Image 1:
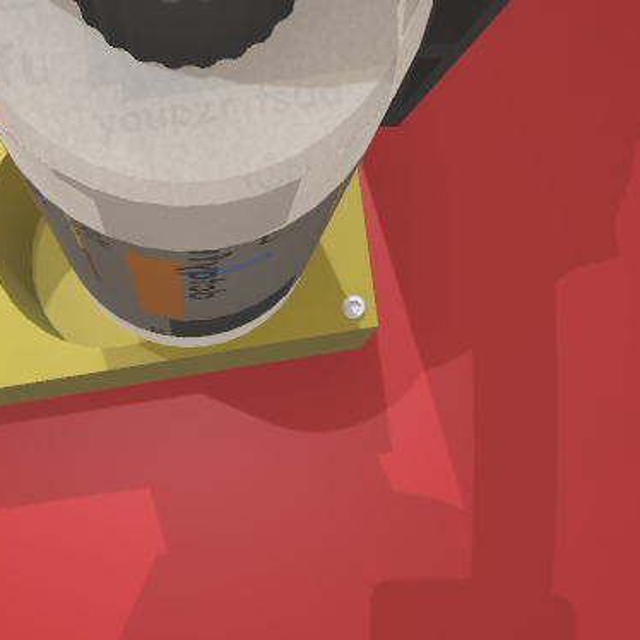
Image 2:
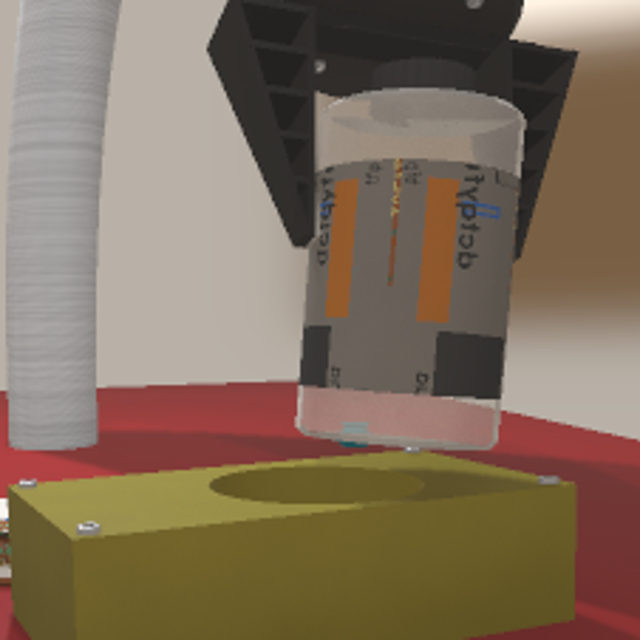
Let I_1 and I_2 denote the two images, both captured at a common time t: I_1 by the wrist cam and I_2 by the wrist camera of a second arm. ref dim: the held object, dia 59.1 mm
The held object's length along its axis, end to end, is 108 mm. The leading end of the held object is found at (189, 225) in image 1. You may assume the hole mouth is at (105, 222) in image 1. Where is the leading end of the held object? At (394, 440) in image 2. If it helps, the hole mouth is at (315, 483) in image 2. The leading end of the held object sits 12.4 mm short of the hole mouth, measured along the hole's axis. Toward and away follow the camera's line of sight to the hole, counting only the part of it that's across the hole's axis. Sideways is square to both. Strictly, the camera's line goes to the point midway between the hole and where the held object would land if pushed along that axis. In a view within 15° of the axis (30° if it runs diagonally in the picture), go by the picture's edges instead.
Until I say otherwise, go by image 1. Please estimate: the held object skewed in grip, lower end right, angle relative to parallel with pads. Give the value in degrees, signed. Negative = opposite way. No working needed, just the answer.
0
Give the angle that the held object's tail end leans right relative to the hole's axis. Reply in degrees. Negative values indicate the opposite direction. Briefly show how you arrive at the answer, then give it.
Lower end at (189, 225)
50 mm back along its center line: (187, 128)
If it were straight, that would be at (157, 140)
The difference has a component of 32.3 px right
At about 5.83 px/mm, that's 32.3 / 5.83 = 5.5 mm
Its tail end leans asin(5.5 / 50) = 6° that way, so its lower end points left
Final answer: +6
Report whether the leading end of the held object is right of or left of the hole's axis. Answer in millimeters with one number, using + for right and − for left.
+17.8
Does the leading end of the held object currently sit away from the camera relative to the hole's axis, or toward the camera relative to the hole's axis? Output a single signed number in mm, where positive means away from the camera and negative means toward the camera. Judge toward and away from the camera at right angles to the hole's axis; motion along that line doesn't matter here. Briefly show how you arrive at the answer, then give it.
Image 1: lower end at (189, 225), hole at (105, 222)
Image 2: lower end at (394, 440), hole at (315, 483)
Let g be the gap along the axis, d the offset away from image 1's camera, and s the offset to the right in image 1
s ≈ 17.8 mm
In image 1 it looks -12.3 mm out along the axis: 0.35 g + 0.93 d - 0.11 s = -12.3
In image 2 it looks 12.8 mm out along the axis: 0.98 g + 0.12 d + 0.14 s = 12.8
Solving: g = 12.5 mm, d = -15.8 mm
Final answer: -15.8
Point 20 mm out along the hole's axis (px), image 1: (86, 196)
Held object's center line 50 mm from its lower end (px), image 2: (407, 273)
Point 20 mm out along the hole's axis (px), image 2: (314, 417)
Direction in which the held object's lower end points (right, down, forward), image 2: [-0.07, 1.00, 0.05]
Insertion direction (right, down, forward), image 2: [0.02, 0.99, 0.11]
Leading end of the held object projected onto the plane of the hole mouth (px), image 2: (394, 481)
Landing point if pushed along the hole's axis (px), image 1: (194, 239)
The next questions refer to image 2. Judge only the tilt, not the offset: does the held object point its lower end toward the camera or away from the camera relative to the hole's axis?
Toward
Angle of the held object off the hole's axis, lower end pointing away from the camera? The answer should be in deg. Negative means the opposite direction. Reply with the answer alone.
-4
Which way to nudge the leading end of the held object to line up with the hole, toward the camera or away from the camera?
Toward
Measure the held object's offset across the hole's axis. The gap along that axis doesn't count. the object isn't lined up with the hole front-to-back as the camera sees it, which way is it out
back, away from the camera
